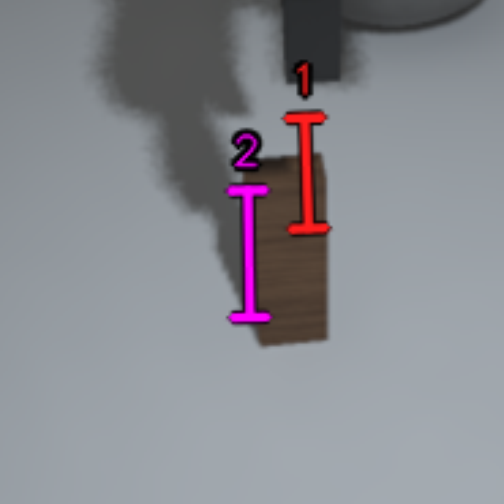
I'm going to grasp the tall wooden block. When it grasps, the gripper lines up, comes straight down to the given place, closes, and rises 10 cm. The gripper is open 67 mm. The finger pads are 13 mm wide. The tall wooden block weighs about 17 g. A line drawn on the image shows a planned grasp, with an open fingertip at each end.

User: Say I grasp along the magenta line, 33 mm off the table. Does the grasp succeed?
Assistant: Yes
